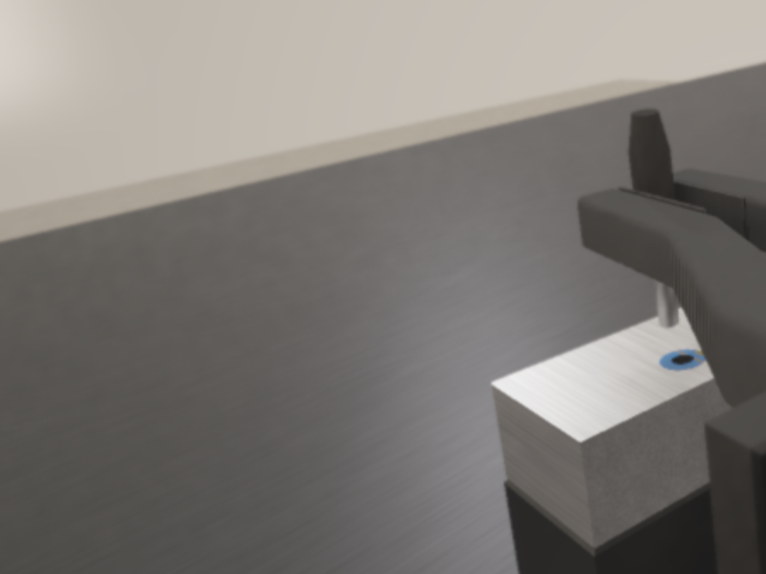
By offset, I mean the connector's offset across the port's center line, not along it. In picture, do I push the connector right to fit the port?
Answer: Yes
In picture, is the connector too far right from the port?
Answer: No
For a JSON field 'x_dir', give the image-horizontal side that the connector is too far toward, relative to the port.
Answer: left
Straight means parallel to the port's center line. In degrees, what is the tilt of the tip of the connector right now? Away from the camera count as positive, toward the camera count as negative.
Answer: +4.0°
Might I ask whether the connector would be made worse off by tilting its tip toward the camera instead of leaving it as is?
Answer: No
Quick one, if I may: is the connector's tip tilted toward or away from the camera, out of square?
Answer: Away
